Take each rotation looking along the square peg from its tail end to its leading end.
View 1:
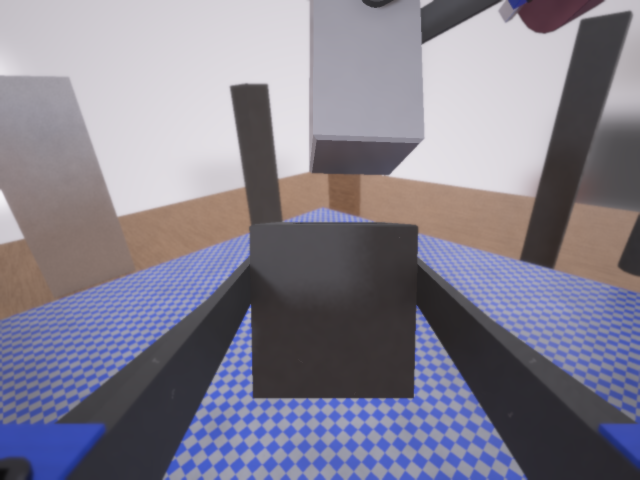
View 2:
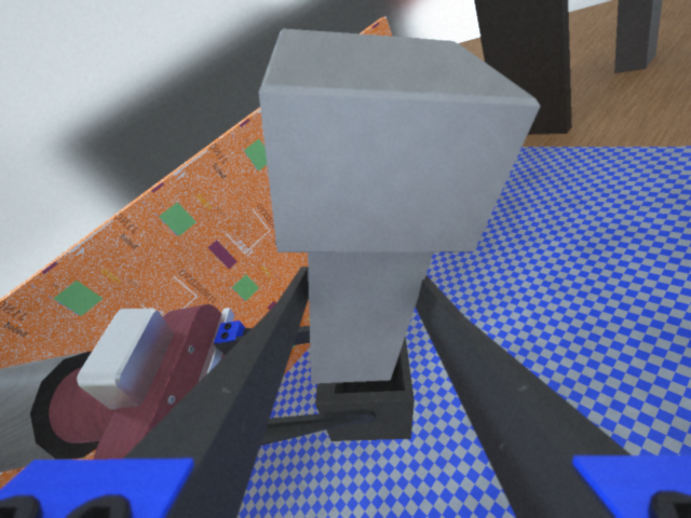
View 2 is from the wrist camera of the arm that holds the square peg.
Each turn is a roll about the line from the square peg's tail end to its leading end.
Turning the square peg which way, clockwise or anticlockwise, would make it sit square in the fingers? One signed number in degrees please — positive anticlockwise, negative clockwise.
-4
